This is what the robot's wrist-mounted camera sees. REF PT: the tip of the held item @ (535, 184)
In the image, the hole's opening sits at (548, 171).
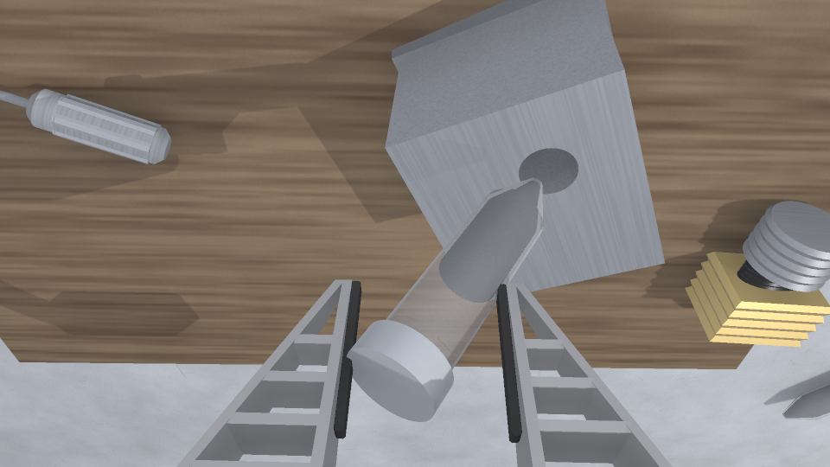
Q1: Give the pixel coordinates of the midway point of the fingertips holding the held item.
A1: (428, 287)
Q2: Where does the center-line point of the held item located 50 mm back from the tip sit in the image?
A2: (443, 311)
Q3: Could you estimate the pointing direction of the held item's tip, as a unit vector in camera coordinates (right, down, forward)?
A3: [0.52, -0.59, 0.61]
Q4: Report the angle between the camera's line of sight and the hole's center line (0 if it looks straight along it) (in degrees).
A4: 40 deg
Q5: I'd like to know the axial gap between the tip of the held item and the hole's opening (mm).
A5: 15.9 mm
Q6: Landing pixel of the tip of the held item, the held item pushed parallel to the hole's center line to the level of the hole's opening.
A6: (530, 148)
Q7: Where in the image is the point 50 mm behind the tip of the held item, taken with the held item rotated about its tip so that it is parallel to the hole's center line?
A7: (553, 341)
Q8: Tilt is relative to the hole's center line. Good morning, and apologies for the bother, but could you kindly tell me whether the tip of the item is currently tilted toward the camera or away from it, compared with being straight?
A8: Away
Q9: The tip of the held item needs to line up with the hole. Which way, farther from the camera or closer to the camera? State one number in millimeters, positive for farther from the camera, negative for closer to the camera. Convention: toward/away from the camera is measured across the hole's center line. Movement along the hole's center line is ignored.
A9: 9.5
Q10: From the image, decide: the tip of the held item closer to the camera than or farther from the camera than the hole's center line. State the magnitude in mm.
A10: closer, 9.5 mm
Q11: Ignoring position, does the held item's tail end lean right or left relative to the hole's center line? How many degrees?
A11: left, 26 deg
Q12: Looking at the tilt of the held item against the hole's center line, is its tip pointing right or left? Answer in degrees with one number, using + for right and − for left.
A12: 26
